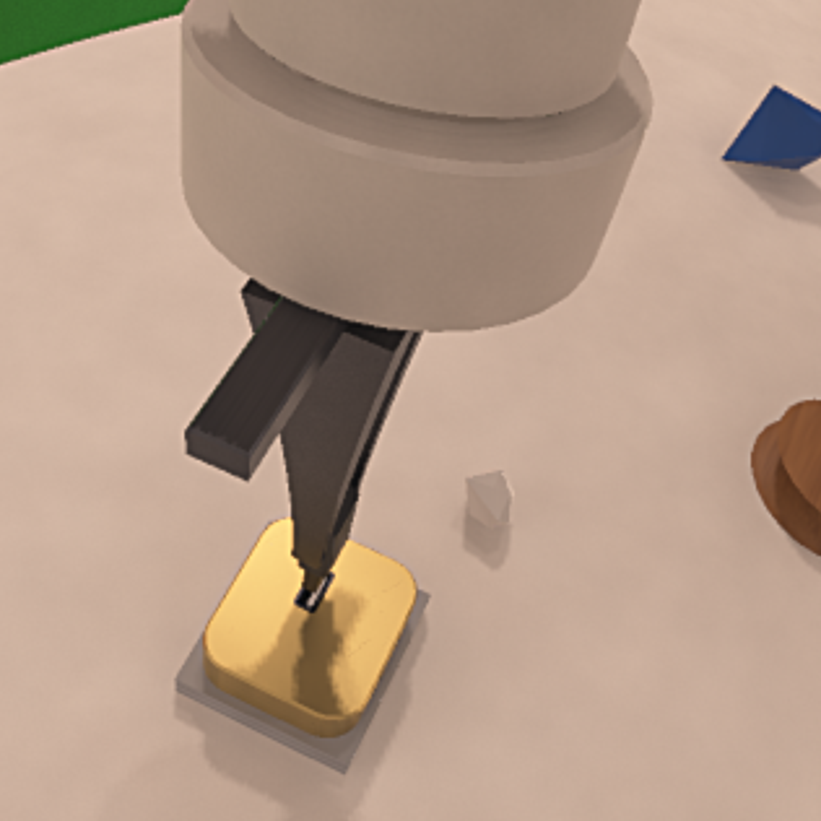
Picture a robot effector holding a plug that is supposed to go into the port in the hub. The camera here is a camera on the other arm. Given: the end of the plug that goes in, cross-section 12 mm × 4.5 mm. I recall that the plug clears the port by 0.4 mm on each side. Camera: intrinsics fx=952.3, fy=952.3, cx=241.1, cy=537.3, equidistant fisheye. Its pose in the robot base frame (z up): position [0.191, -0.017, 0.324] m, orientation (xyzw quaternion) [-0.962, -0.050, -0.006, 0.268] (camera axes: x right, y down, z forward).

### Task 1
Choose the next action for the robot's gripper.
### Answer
It's lined up and straight, so push it straight in.
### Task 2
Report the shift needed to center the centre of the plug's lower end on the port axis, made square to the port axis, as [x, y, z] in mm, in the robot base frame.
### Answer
[-0.1, 0.0, 0.0]
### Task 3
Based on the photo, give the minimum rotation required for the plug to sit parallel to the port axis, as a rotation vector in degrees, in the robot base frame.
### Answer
[0, 0, 0]
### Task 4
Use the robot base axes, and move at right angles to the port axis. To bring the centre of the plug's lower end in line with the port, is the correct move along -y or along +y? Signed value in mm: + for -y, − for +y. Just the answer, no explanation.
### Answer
0.0
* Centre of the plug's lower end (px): [318, 573]
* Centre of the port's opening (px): [314, 588]
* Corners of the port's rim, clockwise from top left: [315, 566], [332, 574], [312, 611], [295, 602]
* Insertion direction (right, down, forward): [-0.04, 0.51, 0.86]
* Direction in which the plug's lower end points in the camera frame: [-0.04, 0.51, 0.86]
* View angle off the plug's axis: 30 degrees
